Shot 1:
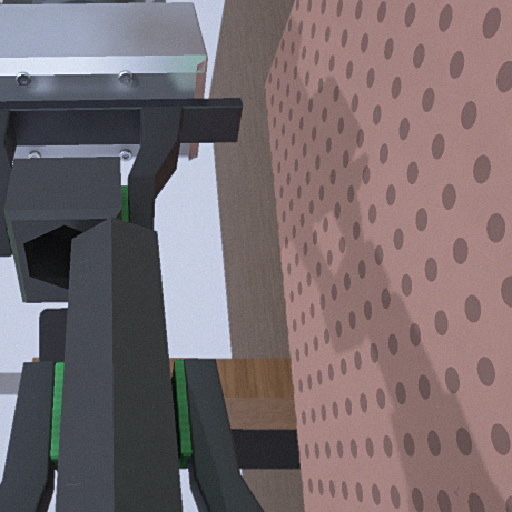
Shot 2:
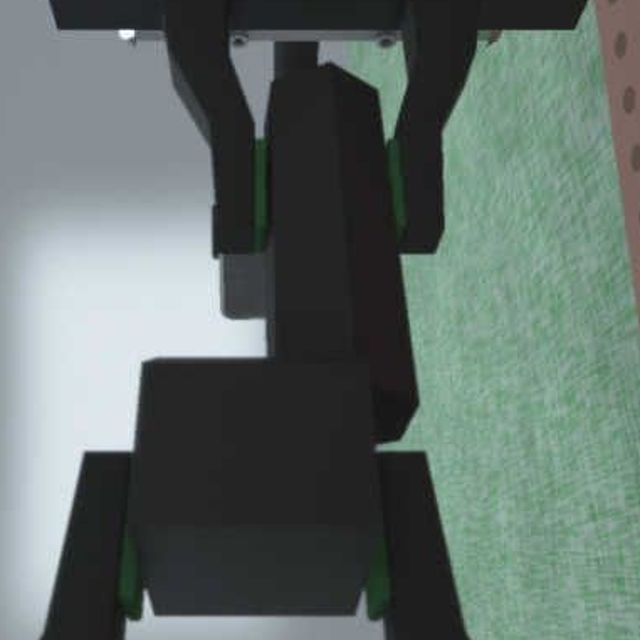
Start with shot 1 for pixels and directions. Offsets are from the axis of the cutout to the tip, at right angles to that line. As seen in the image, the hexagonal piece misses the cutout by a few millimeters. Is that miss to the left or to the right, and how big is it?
To the right, 12.8 mm
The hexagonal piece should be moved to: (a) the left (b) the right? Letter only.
a
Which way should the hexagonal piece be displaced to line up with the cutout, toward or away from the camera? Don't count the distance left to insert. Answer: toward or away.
away
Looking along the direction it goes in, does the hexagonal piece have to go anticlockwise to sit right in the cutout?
No
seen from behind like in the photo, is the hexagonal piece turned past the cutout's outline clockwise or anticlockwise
anticlockwise
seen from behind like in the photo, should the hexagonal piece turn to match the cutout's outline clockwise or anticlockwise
clockwise
